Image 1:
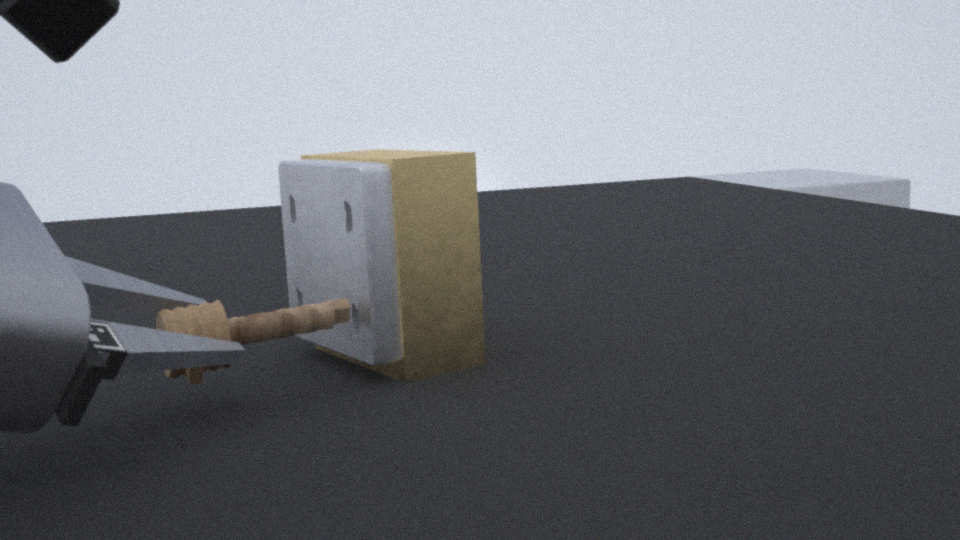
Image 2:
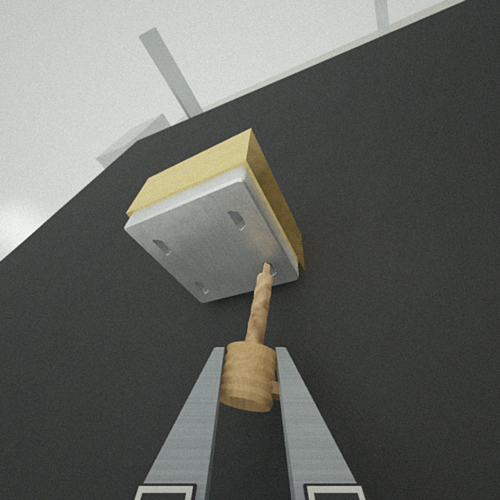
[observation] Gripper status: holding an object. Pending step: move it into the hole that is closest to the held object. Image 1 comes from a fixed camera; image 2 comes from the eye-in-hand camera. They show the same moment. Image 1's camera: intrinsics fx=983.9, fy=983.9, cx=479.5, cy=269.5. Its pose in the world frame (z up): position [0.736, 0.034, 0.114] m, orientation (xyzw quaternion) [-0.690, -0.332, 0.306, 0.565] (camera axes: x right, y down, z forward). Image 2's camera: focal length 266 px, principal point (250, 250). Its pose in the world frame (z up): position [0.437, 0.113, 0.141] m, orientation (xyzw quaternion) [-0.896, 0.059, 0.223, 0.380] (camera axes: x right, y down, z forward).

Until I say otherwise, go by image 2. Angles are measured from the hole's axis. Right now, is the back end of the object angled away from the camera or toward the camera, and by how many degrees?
Away from the camera, 5 degrees

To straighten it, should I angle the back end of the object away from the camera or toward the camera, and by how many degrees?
Toward the camera, 5 degrees

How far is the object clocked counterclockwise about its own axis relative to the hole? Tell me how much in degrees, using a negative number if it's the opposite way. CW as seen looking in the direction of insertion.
-29

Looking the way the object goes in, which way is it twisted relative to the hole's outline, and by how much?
Clockwise, 29°
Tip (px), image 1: (348, 311)
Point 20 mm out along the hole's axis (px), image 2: (269, 295)
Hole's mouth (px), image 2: (270, 268)

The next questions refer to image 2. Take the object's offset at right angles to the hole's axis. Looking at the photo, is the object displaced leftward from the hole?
Yes

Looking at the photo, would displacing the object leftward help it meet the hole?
No
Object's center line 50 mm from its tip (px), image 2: (252, 350)
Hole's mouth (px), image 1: (355, 320)

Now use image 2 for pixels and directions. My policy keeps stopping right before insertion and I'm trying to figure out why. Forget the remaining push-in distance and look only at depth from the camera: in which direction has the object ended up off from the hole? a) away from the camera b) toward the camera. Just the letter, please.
b

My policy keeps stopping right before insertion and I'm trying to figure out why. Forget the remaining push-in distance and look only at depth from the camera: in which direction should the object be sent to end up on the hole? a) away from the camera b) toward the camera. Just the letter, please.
a

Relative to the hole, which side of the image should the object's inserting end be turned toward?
Left
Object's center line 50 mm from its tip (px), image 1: (226, 333)
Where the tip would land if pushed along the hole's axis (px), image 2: (266, 264)
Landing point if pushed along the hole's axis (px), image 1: (354, 310)
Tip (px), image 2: (266, 268)
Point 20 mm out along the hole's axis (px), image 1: (311, 328)

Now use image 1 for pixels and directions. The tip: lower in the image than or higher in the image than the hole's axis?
Higher

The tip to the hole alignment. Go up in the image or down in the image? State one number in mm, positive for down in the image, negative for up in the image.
4.1
